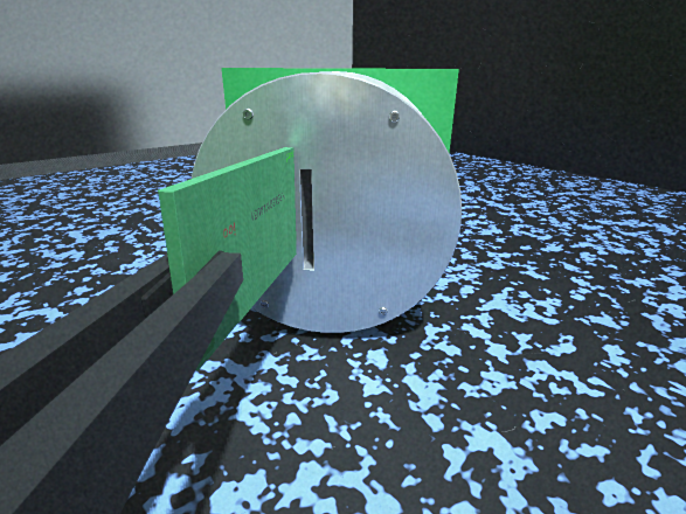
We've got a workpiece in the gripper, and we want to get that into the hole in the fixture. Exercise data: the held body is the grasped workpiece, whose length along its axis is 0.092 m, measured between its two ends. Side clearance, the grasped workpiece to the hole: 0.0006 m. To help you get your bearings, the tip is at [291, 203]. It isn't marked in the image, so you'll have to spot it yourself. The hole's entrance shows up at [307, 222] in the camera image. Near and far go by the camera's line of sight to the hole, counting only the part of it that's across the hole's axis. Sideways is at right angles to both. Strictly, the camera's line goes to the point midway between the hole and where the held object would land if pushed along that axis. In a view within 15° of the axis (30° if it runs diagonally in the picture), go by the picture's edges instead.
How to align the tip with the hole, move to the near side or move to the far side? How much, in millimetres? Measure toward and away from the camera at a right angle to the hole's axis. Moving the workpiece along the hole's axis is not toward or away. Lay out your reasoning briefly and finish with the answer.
Tip at [291, 203], hole at [307, 222]
Gap along the axis ≈ 4.9 mm
Pushed straight in, it lands at [293, 199]
Its miss has a component of 12.0 px to the near side
Scale that way ≈ 1.92 px/mm
Offset = 12.0 / 1.92 = 6.2 mm
=> 6.2 mm to the far side
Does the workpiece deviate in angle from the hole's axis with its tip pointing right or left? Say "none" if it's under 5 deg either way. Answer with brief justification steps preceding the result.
Tip at [291, 203]
50 mm back along its center line: [246, 236]
If it were straight, that would be at [260, 246]
The difference has a component of 16.8 px left
At about 2.89 px/mm, that's 16.8 / 2.89 = 5.8 mm
Its back end leans asin(5.8 / 50) = 7° that way, so its tip points right
=> right
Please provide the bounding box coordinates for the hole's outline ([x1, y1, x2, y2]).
[299, 169, 313, 269]
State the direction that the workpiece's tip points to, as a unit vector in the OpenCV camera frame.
[0.20, -0.35, 0.92]
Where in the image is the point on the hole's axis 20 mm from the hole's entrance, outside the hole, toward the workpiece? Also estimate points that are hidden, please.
[299, 238]
